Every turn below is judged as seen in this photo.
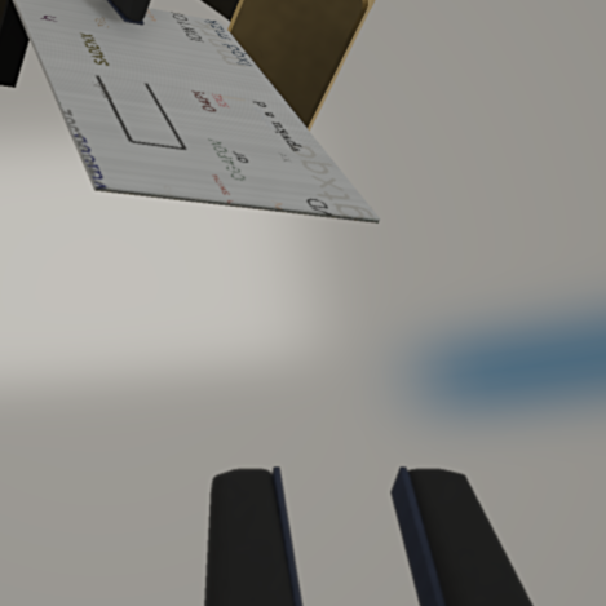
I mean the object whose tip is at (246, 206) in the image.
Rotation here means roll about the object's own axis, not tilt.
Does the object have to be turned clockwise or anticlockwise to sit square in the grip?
Clockwise
